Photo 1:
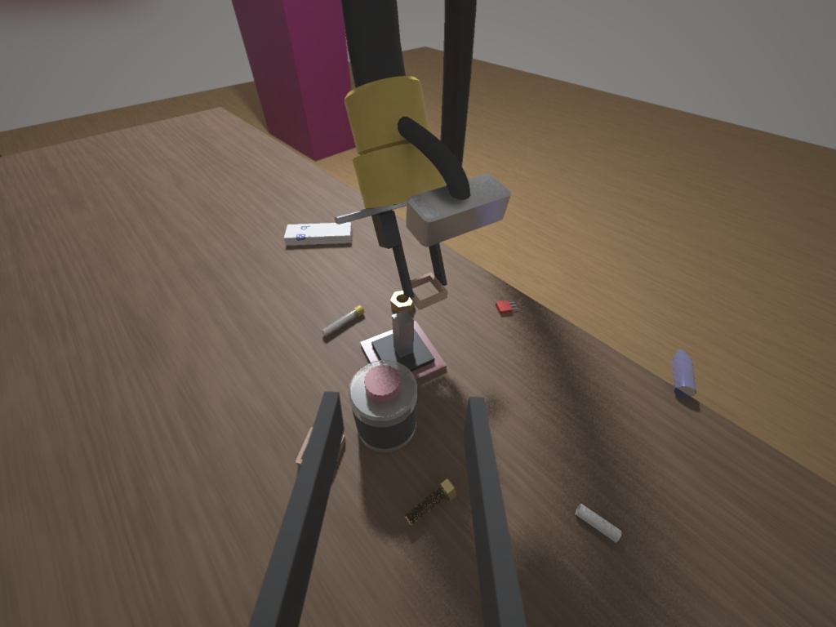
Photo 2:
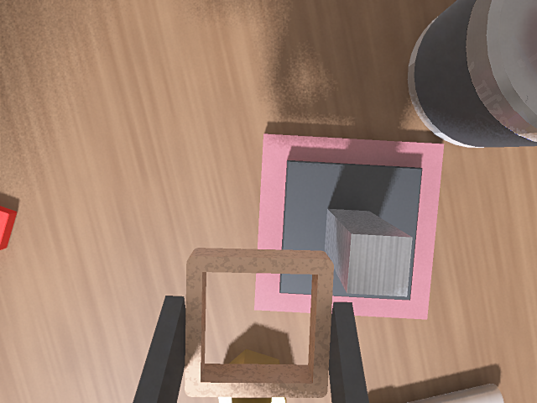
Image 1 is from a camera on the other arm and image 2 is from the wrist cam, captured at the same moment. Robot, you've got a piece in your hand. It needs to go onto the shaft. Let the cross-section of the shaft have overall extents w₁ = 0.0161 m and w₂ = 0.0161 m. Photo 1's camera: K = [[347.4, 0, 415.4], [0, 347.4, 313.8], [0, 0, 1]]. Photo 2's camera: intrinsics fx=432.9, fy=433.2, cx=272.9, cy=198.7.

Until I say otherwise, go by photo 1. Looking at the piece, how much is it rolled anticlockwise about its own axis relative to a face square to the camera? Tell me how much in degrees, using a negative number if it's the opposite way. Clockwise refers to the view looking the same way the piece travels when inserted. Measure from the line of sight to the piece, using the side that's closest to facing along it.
29
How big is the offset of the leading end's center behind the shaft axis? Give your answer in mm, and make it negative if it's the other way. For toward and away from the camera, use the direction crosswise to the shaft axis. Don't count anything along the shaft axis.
25.1
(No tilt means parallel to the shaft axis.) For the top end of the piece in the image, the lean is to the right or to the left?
left
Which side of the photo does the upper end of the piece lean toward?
The left.
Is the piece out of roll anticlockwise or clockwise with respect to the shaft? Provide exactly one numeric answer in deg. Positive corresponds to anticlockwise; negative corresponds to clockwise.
1
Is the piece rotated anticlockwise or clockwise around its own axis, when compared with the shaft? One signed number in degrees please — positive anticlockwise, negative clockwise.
1
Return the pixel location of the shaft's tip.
[402, 317]
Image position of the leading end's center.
[425, 293]
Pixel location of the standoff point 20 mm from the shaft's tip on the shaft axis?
[402, 303]
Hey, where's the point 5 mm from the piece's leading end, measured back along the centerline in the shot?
[425, 290]
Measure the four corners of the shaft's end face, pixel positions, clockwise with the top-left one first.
[391, 315], [406, 309], [414, 320], [399, 326]
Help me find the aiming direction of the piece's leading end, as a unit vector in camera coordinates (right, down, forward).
[0.03, 0.65, 0.76]
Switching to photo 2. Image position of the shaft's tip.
[379, 265]
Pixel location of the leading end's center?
[258, 314]
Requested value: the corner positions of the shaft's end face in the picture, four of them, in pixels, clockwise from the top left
[351, 233], [412, 237], [407, 296], [346, 293]
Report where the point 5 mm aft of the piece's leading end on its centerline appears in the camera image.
[258, 322]
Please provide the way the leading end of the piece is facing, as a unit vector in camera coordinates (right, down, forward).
[-0.05, -0.11, 0.99]
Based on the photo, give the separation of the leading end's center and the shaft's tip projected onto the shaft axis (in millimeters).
8.8 mm
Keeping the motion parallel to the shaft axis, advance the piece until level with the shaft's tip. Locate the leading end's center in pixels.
[259, 302]
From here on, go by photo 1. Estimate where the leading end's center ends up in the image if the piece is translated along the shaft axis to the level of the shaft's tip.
[425, 299]
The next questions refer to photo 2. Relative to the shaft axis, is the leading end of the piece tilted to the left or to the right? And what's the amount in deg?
left, 3°
